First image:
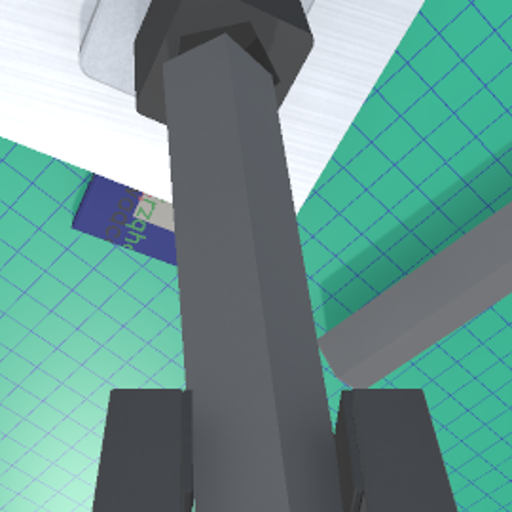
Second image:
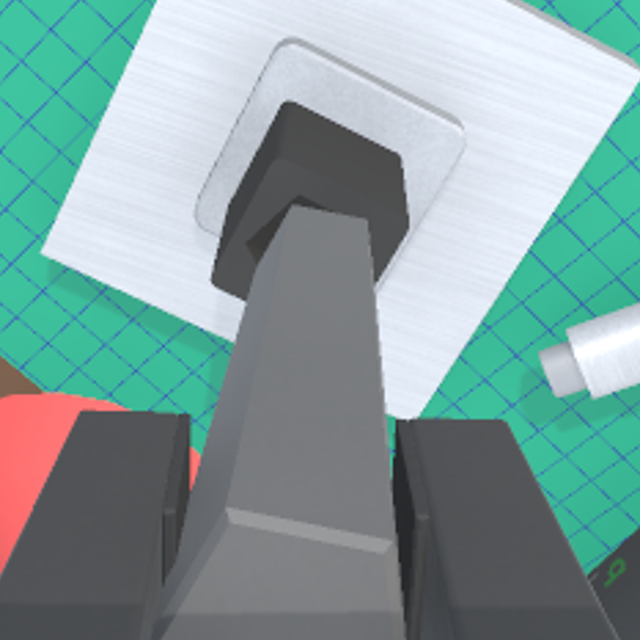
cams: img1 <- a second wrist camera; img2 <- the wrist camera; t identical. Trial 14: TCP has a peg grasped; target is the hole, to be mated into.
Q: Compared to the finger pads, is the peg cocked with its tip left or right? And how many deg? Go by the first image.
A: left, 3 degrees
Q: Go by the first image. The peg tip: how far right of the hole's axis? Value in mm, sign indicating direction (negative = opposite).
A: -2
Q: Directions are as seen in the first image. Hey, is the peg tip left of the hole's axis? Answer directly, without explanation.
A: yes
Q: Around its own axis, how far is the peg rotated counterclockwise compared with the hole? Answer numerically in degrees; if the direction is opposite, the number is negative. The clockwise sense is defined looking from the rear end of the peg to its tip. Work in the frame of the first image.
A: +16
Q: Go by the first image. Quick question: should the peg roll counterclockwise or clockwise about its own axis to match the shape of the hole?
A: clockwise
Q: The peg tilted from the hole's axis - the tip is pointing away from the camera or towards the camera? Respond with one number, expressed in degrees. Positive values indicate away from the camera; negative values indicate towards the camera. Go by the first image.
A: -11
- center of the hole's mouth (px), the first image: (223, 75)
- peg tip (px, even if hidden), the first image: (214, 82)
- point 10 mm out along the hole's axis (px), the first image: (227, 100)
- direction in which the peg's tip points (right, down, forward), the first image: [-0.06, -0.82, 0.57]
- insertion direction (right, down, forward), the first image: [-0.05, -0.69, 0.72]
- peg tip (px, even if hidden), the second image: (319, 260)
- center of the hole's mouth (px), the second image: (308, 253)
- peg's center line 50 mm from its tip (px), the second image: (309, 372)
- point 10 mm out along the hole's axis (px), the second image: (306, 282)
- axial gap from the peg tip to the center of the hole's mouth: 3 mm
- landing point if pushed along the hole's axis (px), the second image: (320, 253)
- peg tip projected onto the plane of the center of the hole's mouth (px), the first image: (213, 76)
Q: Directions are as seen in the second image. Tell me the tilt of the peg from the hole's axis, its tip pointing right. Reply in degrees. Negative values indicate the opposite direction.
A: +1
